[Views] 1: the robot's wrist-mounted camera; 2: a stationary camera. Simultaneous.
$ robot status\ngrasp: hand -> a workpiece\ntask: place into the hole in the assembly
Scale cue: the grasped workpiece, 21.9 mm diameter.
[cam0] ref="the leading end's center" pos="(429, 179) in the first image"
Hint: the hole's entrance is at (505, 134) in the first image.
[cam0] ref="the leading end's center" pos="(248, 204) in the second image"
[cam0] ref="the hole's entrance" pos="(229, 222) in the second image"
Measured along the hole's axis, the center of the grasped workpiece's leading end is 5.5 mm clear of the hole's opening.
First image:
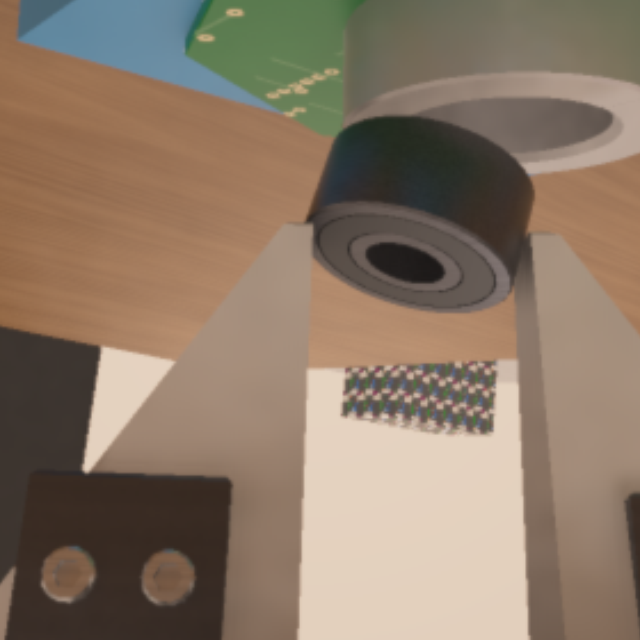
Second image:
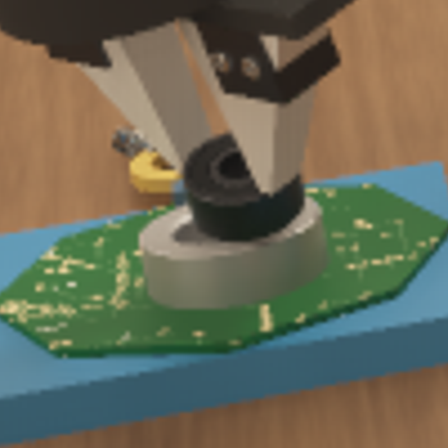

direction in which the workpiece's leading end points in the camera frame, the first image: [0.30, -0.86, 0.42]
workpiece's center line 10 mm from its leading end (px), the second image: (240, 166)
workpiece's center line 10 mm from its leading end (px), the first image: (405, 261)
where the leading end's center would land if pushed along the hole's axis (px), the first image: (430, 128)
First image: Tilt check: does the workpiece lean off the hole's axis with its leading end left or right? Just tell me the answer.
right
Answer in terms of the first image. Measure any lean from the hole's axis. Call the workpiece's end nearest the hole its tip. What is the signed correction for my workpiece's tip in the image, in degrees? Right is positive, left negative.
-13°
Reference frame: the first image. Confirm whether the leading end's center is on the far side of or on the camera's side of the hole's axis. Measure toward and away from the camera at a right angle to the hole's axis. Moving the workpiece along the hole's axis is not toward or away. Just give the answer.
camera's side
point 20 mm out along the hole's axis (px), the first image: (507, 319)
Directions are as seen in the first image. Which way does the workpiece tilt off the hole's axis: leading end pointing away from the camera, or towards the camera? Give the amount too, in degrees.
18° away
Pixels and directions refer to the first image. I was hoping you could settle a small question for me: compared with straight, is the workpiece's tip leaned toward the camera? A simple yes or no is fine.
No
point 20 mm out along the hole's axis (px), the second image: (213, 127)
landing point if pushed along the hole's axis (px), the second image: (252, 230)
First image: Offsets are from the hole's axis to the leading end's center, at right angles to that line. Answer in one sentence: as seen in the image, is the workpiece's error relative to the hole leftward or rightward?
Its error is leftward.
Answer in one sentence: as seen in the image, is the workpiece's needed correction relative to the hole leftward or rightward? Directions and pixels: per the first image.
Its needed correction is rightward.
